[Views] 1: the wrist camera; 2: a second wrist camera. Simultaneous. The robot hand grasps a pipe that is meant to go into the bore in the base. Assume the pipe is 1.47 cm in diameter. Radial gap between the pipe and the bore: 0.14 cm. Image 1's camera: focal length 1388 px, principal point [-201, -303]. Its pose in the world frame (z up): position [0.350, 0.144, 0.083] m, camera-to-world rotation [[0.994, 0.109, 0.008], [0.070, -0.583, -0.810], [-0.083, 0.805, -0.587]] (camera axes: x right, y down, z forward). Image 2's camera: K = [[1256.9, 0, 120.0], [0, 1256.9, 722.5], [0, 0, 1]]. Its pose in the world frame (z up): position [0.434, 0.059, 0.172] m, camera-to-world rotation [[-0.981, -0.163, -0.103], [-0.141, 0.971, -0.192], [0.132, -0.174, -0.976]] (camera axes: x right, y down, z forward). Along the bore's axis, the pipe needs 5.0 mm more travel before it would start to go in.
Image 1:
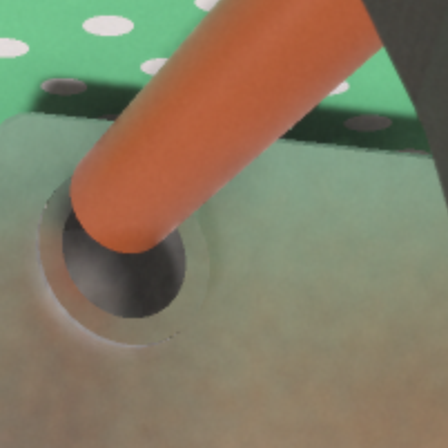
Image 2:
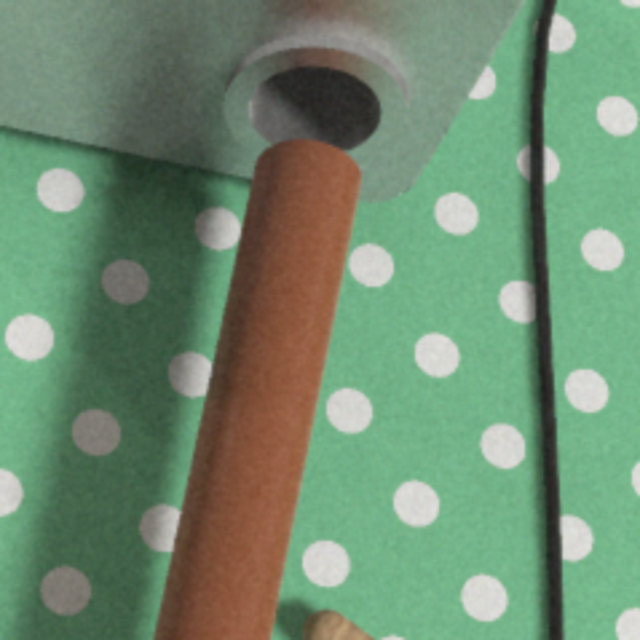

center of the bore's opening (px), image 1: [124, 251]
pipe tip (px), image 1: [121, 198]
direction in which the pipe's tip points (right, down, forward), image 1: [-0.14, 0.60, 0.78]
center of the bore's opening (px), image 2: [314, 113]
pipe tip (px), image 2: [308, 174]
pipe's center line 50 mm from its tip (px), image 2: [236, 518]
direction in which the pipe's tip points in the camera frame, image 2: [0.21, -0.96, 0.16]
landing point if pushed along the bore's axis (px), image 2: [312, 142]
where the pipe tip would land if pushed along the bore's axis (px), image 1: [112, 209]

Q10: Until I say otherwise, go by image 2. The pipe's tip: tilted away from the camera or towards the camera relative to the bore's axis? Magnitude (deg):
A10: towards, 1°

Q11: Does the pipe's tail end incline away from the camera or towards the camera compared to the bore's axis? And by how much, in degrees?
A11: away, 1°

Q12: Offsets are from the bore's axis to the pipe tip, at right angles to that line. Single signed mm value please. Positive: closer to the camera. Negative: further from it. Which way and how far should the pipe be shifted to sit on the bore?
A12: 5.8

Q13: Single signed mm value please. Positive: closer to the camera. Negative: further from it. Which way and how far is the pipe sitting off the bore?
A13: -5.8

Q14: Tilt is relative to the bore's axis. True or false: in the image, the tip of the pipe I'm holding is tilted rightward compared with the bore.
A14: True

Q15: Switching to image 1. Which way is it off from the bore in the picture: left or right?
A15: Left

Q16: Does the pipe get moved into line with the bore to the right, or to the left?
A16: right
